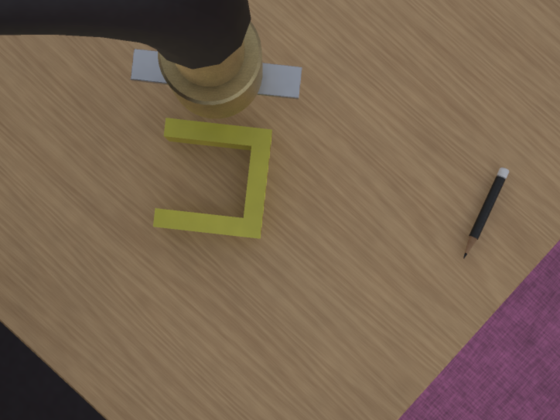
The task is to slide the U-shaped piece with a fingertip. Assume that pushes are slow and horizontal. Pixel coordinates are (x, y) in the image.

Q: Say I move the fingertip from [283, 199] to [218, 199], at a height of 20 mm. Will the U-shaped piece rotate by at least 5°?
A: Yes
